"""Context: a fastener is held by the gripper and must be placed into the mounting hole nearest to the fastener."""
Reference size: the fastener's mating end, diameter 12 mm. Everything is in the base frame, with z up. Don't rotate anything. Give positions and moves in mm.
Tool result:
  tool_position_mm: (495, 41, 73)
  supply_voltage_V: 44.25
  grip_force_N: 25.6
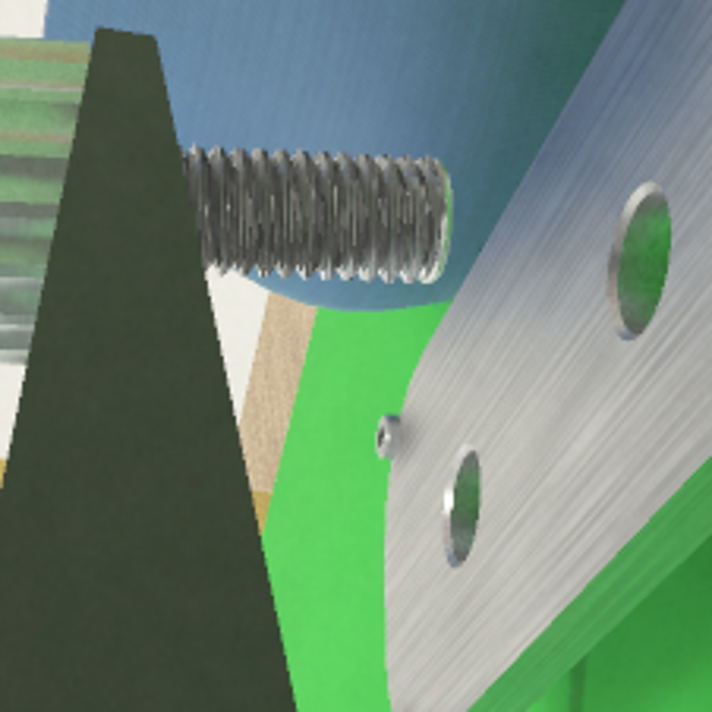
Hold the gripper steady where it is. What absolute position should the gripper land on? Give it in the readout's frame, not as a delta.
(495, 41, 73)
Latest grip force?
25.6 N
